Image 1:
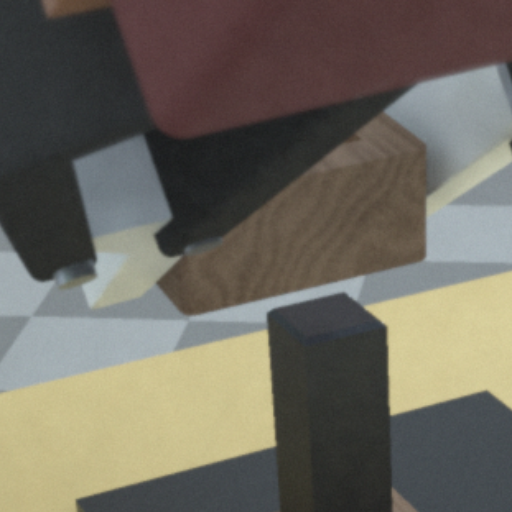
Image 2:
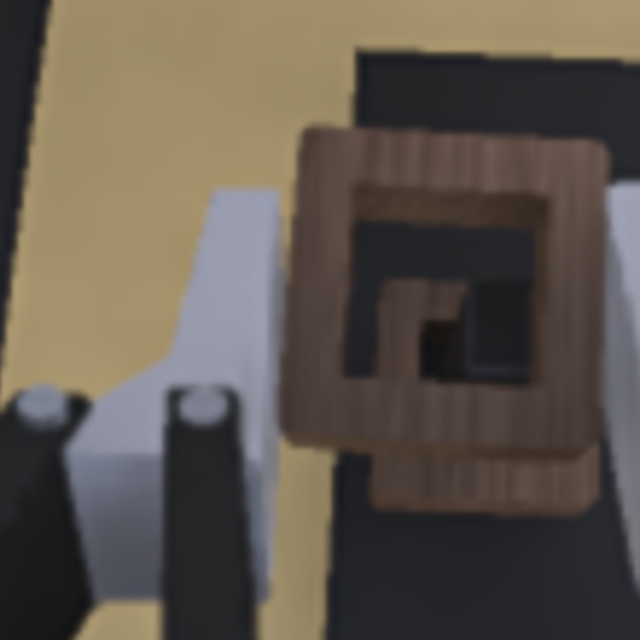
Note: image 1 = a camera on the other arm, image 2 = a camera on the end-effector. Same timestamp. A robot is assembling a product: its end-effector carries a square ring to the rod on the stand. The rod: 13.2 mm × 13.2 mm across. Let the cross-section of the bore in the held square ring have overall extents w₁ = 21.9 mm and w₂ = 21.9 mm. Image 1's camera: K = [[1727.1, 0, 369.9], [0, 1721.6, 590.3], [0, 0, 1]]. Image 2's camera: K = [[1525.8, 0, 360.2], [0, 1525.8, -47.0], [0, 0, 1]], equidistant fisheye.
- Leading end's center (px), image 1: (258, 237)
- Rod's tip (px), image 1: (326, 314)
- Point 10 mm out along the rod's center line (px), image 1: (322, 249)
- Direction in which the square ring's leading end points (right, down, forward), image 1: [0.02, 0.80, 0.60]
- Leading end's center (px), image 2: (441, 312)
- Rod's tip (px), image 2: (517, 325)
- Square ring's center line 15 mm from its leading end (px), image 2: (446, 285)
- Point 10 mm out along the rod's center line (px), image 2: (526, 305)
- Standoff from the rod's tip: 1.5 cm
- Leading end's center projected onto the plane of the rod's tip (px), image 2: (434, 341)
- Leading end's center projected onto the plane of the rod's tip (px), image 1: (265, 337)
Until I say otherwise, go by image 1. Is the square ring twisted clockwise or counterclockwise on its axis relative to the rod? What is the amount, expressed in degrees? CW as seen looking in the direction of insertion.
Clockwise, 1°
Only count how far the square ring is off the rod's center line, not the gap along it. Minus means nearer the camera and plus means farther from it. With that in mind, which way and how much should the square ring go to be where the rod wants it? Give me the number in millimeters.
+7 mm
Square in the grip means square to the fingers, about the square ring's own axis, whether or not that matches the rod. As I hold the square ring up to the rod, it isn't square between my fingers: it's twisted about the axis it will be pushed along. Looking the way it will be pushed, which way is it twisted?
Clockwise
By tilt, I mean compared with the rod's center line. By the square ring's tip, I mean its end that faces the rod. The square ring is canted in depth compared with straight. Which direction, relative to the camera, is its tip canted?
Away from the camera
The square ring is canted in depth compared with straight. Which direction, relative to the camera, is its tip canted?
Away from the camera
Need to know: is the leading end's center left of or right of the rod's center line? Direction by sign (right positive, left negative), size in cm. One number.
-0.9
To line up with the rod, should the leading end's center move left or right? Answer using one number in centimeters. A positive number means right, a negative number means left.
0.9
